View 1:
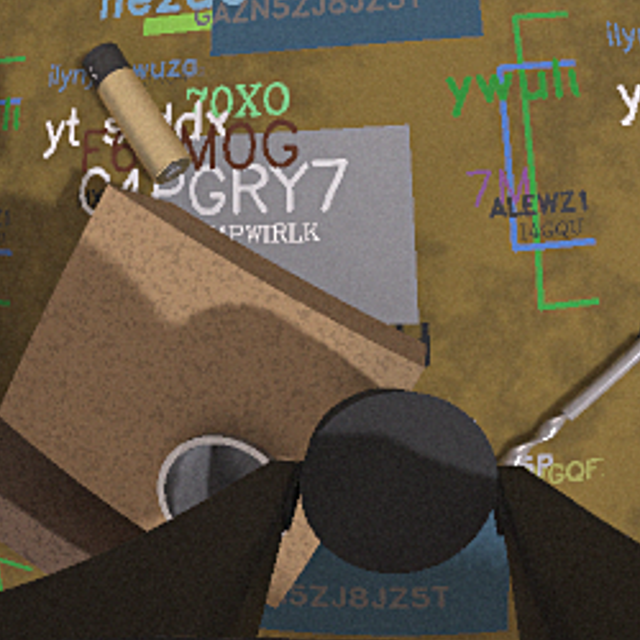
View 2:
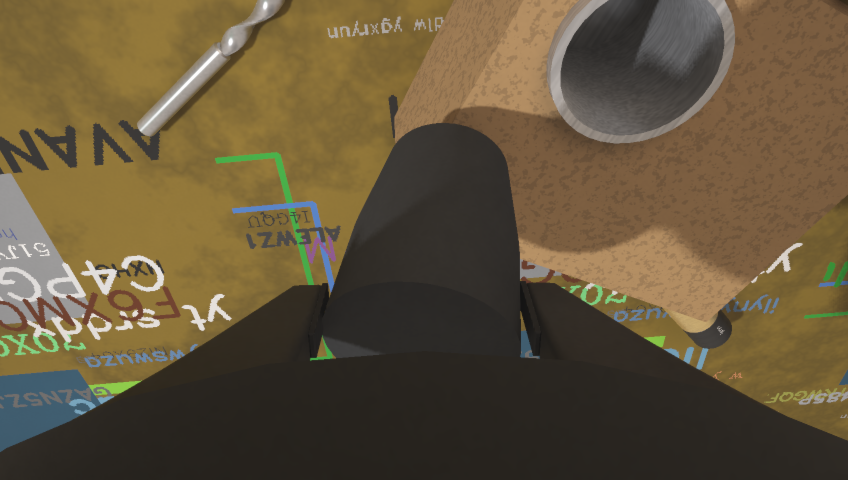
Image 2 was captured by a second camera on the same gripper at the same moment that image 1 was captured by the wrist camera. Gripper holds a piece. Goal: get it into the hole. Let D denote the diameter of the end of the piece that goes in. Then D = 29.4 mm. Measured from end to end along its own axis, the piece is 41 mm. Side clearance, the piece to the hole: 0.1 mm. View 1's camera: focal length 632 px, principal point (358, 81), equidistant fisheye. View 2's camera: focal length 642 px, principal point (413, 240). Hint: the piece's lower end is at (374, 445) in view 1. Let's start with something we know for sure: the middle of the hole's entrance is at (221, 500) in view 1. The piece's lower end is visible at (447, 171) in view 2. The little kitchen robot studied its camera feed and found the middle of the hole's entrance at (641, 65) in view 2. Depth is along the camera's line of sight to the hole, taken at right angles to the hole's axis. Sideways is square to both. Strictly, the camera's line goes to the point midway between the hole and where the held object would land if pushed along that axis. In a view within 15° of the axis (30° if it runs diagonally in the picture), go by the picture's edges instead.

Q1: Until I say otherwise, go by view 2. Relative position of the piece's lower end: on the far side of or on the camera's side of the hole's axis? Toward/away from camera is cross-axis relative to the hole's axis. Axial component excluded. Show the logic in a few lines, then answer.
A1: View 2: leading end at (447, 171), hole at (641, 65)
View 1: leading end at (374, 445), hole at (221, 500)
Let g be the gap along the axis, d the offset away from view 2's camera, and s the offset to the right in view 2
s ≈ -40.3 mm
In view 2 it looks -5.0 mm out along the axis: 0.54 g + 0.8 d + 0.24 s = -5.0
In view 1 it looks -30.8 mm out along the axis: 0.47 g - 0.42 d + 0.78 s = -30.8
Solving: g = 4.1 mm, d = 3.1 mm
So: Far side
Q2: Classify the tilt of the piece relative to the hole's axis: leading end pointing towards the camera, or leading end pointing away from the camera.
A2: Towards
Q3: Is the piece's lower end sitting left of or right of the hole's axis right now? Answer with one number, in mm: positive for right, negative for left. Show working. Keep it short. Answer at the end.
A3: Leading end at (447, 171), hole at (641, 65)
Gap along the axis ≈ 3.9 mm
Pushed straight in, it lands at (446, 160)
Its miss has a component of 215.5 px left
Scale that way ≈ 5.35 px/mm
Offset = 215.5 / 5.35 = 40.3 mm
So: -40.3
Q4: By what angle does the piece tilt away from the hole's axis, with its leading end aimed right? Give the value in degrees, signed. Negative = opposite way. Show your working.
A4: Leading end at (447, 171)
30 mm back along its center line: (428, 291)
If it were straight, that would be at (463, 277)
The difference has a component of 39.2 px left
At about 5.94 px/mm, that's 39.2 / 5.94 = 6.6 mm
Its tail end leans asin(6.6 / 30) = 13° that way, so its leading end points right
So: 13
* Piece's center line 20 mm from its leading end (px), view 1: (385, 462)
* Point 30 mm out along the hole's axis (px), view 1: (173, 547)
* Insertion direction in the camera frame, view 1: [0.12, 0.28, 0.95]
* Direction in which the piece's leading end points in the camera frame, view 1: [-0.08, 0.39, 0.92]
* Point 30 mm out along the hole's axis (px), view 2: (704, 156)
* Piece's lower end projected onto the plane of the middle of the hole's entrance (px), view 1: (375, 440)
